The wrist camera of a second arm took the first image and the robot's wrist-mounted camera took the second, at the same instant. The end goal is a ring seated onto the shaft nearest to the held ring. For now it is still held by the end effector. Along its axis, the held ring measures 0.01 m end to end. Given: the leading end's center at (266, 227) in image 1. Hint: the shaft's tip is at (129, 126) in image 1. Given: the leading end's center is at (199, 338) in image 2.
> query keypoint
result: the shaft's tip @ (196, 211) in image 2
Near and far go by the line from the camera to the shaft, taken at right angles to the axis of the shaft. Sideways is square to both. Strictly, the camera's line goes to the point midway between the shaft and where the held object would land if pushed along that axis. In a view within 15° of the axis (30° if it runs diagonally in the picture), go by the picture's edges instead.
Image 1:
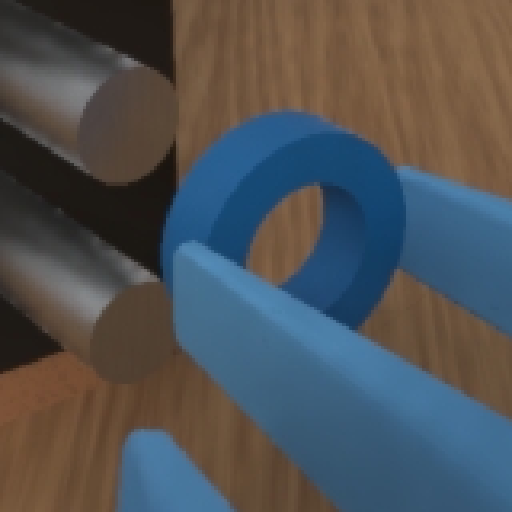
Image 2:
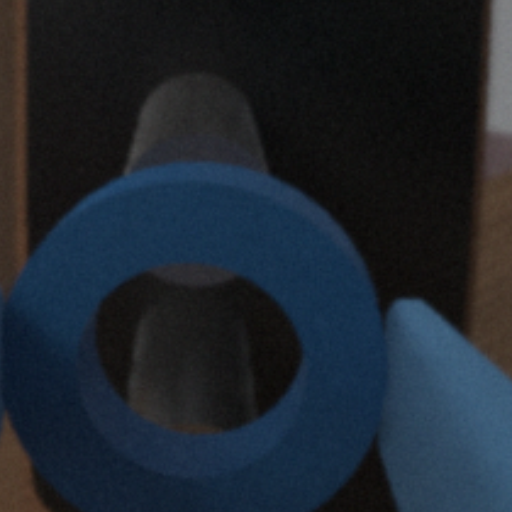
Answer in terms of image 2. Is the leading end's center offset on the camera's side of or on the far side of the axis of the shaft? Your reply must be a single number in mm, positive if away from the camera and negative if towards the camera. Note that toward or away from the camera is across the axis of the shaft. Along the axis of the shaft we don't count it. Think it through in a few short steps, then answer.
Image 2: leading end at (199, 338), shaft at (196, 211)
Image 1: leading end at (266, 227), shaft at (129, 126)
Let g be the gap along the axis, d the offset away from image 2's camera, and s the offset to the right in image 2
s ≈ 0.1 mm
In image 2 it looks 12.6 mm out along the axis: 0.25 g + 0.97 d = 12.6
In image 1 it looks 24.5 mm out along the axis: 0.64 g + 0.5 d + 0.58 s = 24.5
Solving: g = 35.1 mm, d = 3.9 mm
Answer: +3.9
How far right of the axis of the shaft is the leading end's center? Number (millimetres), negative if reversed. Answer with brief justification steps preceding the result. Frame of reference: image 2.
Leading end at (199, 338), shaft at (196, 211)
Gap along the axis ≈ 34.8 mm
Pushed straight on, it lands at (198, 242)
Its miss has a component of 1.0 px right
Scale that way ≈ 7.9 px/mm
Offset = 1.0 / 7.9 = 0.1 mm
Answer: +0.1
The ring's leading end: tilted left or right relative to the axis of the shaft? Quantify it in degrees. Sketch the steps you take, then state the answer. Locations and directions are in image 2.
Leading end at (199, 338)
10 mm back along its center line: (190, 372)
If it were straight, that would be at (199, 376)
The difference has a component of 9.1 px left
At about 11.08 px/mm, that's 9.1 / 11.08 = 0.8 mm
Its back end leans asin(0.8 / 10) = 5° that way, so its leading end points right
Answer: Right, 5 deg
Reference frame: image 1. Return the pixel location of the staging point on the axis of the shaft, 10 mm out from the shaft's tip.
(165, 146)
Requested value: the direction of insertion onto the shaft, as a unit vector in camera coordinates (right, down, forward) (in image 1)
[-0.48, -0.31, 0.82]
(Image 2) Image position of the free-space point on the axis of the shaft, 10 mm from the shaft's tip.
(197, 232)
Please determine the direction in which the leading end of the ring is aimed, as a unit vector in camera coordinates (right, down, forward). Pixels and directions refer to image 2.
[0.08, -0.07, 0.99]
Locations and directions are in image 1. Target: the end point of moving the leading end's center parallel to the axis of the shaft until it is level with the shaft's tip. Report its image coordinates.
(131, 149)
